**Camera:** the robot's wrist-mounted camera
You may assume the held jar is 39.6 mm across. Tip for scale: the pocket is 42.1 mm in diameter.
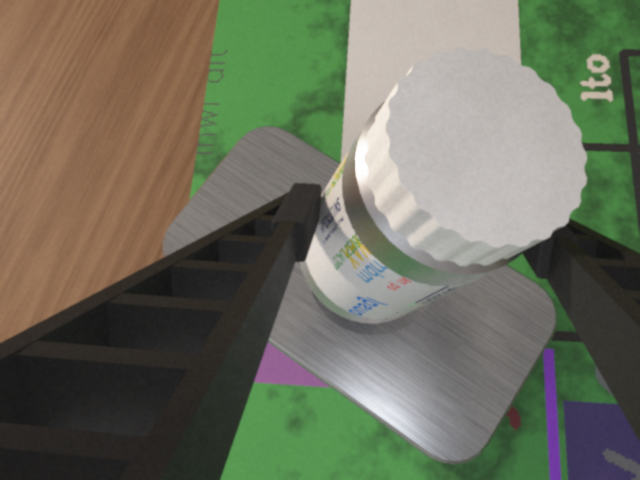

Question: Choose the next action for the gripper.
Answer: Tilt the held jar's rear end 17° left, pivoting on its bottom. Shift the held jar 0.0023 m right and 0.0027 m farther from the camera. Then guide it straight in.
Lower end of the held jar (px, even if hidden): (365,255)
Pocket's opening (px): (372,270)
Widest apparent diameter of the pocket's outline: 129 px
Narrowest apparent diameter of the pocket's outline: 123 px
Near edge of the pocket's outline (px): (369,334)
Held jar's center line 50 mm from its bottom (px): (437,190)
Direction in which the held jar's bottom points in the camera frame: [-0.22, 0.29, 0.93]
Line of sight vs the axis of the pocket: 16°
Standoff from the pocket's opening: 0.0252 m
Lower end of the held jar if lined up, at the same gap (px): (373,246)
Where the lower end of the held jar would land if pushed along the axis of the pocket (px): (364,278)
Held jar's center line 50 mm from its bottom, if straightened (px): (367,182)
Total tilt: 17°
